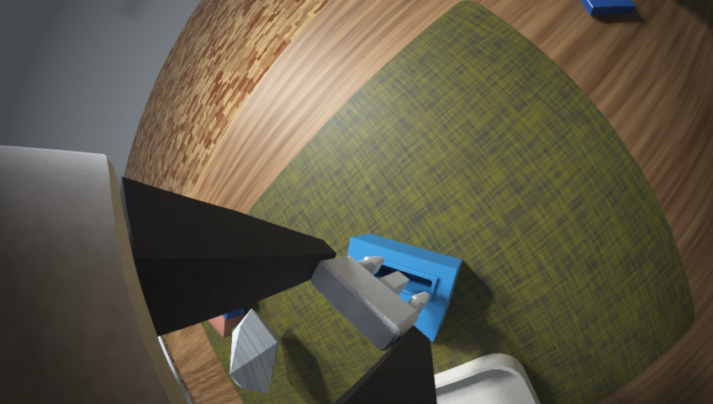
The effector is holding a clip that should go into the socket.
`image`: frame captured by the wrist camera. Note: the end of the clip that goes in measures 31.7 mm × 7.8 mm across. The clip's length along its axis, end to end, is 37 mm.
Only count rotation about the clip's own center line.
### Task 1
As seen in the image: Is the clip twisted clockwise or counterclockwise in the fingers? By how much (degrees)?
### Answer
5° counterclockwise

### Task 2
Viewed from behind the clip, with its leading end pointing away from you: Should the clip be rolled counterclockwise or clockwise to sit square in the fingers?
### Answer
Clockwise

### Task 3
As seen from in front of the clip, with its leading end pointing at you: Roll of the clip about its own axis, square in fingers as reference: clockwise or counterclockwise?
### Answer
Clockwise

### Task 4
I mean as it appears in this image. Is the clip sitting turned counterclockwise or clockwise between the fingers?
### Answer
Counterclockwise
